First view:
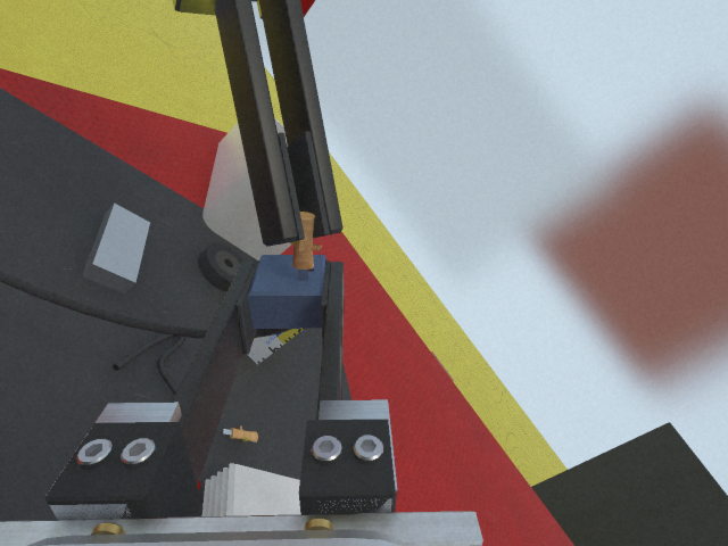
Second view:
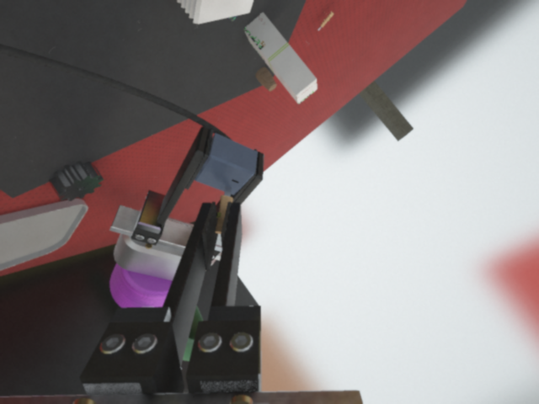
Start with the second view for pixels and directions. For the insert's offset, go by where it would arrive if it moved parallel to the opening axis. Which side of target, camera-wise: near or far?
Far.
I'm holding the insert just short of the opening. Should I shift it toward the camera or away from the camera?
I should shift it toward the camera.
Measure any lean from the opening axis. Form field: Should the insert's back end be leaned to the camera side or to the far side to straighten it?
The back end should be leaned 9.4° to the camera side.
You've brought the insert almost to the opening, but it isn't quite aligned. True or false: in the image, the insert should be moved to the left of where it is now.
False
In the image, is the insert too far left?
Yes
